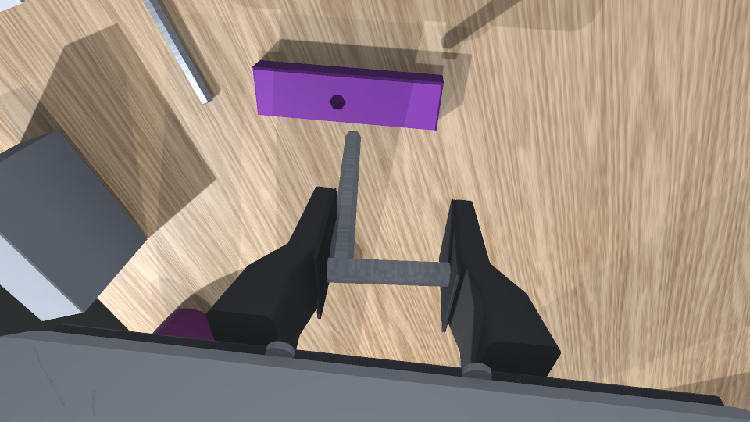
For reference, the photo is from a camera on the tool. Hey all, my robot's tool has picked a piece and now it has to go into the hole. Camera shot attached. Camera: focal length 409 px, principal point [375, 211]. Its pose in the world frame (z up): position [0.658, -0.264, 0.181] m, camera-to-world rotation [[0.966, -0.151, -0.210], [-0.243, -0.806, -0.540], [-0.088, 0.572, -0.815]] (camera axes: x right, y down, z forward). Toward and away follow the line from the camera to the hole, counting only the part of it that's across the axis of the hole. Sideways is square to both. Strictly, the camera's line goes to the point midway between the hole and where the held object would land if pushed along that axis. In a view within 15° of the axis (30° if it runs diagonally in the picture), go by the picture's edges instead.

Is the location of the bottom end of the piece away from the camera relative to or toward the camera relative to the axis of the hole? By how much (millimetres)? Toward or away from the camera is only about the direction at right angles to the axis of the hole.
away, 1.7 mm
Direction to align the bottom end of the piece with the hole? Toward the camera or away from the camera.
toward
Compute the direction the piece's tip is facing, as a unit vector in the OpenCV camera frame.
[0.00, -0.58, 0.81]
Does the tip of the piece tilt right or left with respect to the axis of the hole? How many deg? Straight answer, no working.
left, 5°
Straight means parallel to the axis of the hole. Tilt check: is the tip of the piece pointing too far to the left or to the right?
left
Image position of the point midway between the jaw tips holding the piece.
[390, 224]
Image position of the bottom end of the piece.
[353, 136]
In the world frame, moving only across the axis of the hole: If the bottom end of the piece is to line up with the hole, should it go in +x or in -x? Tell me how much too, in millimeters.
-x, 7.8 mm
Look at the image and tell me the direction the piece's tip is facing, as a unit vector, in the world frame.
[-0.09, 0.03, -1.00]
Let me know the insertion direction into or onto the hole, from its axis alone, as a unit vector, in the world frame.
[0.00, 0.00, -1.00]
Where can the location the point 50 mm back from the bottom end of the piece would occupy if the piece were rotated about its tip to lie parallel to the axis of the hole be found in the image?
[331, 208]
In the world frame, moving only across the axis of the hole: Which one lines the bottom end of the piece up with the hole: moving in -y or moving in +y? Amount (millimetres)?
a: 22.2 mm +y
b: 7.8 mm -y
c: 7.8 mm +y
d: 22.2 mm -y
c
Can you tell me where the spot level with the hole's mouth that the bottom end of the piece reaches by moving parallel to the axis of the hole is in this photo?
[359, 115]
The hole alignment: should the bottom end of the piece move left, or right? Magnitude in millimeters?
left, 10.9 mm
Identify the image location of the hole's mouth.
[337, 102]
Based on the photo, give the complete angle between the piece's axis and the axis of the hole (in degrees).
5°
